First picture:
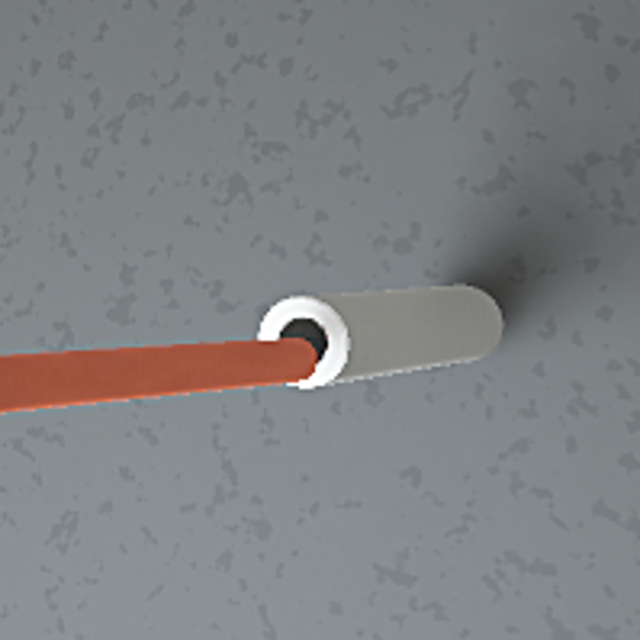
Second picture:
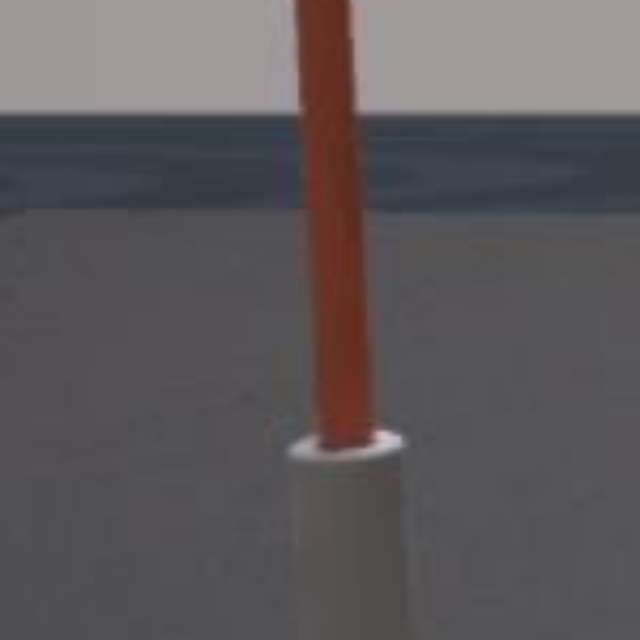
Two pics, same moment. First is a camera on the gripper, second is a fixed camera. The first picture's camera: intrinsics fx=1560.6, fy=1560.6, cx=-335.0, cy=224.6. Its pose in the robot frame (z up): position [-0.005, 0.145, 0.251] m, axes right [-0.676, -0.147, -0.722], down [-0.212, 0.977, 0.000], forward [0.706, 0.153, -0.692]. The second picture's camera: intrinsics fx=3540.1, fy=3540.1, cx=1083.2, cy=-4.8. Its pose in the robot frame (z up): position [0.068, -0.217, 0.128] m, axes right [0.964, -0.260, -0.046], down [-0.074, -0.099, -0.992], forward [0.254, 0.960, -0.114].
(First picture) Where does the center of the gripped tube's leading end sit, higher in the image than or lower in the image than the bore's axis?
lower
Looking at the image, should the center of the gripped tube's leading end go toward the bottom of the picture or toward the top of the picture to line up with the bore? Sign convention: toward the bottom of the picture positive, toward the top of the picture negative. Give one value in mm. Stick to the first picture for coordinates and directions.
-2.3
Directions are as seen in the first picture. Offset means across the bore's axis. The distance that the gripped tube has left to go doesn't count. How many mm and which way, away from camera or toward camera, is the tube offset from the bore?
1.2 mm away from the camera.
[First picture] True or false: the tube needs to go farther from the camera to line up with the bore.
False
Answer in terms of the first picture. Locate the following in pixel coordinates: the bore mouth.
(301, 342)
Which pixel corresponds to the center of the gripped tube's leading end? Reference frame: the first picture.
(295, 359)
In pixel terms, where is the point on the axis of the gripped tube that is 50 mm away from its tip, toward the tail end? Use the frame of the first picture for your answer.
(103, 375)
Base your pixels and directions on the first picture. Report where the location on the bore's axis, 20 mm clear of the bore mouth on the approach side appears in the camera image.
(234, 350)
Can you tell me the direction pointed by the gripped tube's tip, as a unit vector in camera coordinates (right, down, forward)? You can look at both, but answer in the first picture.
[0.73, 0.02, 0.68]
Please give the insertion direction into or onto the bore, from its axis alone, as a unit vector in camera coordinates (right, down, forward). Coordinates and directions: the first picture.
[0.72, 0.00, 0.69]
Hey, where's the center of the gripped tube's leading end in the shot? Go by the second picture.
(346, 436)
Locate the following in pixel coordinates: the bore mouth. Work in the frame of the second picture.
(346, 443)
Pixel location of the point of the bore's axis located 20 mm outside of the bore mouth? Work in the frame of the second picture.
(333, 268)
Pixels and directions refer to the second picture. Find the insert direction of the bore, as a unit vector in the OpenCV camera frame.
[0.05, 0.99, 0.11]
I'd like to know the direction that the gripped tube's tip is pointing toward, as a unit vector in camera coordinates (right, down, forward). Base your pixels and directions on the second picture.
[0.03, 0.99, 0.13]
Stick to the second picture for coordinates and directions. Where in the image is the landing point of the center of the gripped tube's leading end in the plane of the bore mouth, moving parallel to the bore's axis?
(346, 438)
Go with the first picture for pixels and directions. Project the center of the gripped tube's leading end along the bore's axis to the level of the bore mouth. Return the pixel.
(296, 359)
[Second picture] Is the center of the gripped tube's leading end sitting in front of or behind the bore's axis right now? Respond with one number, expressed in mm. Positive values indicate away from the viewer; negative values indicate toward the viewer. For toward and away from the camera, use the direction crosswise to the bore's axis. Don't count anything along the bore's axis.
2.6
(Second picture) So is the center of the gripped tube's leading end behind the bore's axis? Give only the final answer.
yes
